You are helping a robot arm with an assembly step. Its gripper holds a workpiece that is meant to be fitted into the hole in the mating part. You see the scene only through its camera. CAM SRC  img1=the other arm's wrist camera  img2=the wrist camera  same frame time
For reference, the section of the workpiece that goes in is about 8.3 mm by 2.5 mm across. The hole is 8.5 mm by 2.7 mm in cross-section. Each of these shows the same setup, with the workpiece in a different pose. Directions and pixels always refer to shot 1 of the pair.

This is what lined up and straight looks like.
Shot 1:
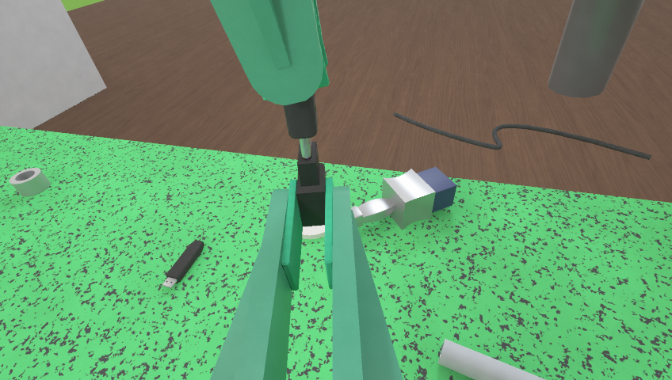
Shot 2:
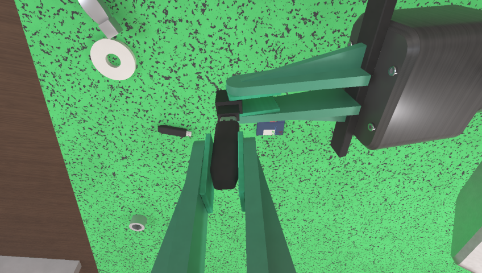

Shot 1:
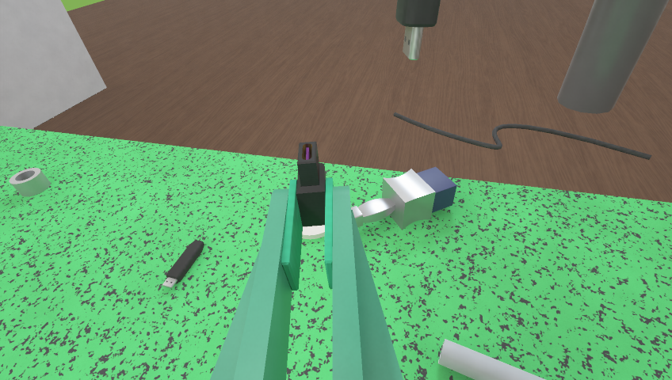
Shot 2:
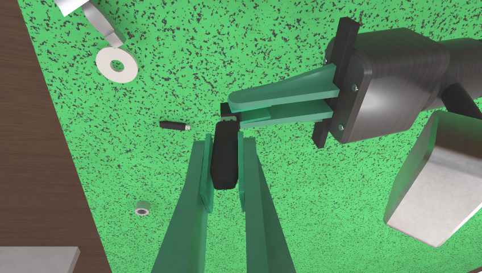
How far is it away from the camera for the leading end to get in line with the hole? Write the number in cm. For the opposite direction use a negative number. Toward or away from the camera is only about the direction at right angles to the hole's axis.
-0.17
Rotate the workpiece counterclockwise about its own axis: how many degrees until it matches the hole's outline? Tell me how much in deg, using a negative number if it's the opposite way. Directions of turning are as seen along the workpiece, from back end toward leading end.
-1
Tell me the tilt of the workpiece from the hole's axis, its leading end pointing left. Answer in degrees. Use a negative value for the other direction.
5
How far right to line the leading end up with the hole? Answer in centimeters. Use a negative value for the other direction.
-2.74
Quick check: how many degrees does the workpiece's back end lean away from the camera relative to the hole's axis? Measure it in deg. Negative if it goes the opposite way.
3
